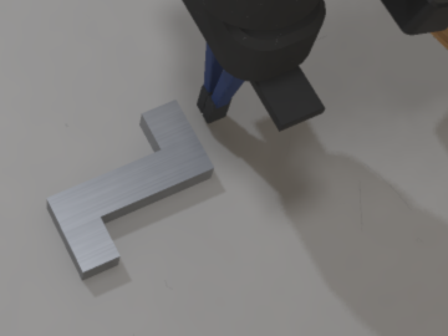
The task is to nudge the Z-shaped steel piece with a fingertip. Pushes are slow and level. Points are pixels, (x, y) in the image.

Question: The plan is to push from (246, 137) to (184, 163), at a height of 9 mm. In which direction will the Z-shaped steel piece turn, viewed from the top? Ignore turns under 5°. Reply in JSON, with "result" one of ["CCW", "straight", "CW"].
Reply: {"result": "straight"}
